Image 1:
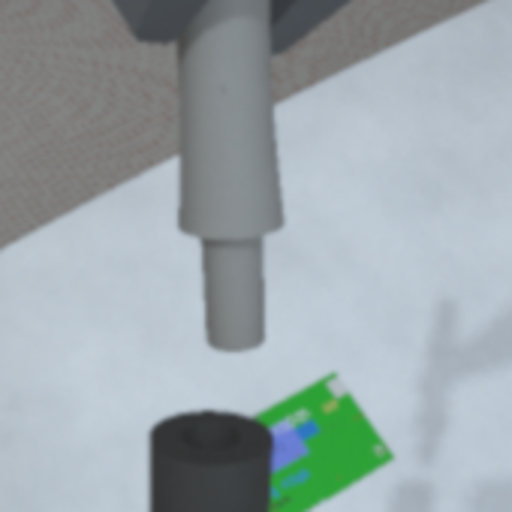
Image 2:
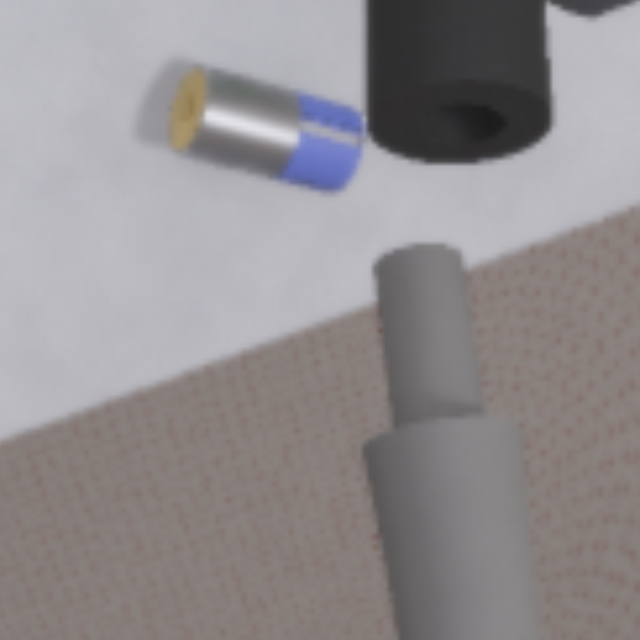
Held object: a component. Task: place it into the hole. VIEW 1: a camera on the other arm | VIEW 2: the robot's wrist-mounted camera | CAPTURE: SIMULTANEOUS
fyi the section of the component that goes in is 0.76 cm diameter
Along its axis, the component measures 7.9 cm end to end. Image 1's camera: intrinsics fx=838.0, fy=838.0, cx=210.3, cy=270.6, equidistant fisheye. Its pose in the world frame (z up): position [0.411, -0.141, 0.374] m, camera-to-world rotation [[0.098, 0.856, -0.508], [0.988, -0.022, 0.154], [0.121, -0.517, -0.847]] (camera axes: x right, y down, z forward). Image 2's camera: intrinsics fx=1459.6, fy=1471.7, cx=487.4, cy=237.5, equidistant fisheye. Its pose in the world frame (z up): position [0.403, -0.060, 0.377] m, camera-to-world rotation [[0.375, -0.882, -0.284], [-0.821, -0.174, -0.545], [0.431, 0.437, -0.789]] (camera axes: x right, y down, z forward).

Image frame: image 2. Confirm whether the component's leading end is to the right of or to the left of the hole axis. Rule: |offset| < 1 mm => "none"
Left
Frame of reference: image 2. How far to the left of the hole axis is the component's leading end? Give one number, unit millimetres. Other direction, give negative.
4.0
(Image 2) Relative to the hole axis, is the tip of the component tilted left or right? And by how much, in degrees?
Left, 5 degrees
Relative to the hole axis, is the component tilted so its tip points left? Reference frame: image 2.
Yes
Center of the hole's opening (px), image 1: (211, 435)
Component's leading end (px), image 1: (236, 340)
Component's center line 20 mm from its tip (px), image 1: (229, 186)
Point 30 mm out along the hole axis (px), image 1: (216, 205)
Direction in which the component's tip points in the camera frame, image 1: [0.05, 0.95, 0.32]
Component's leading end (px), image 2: (417, 260)
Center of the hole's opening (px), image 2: (460, 124)
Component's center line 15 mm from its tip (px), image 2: (441, 436)
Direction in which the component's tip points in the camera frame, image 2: [-0.14, -0.92, 0.37]
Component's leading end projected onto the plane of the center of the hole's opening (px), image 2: (413, 127)
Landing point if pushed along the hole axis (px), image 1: (233, 427)
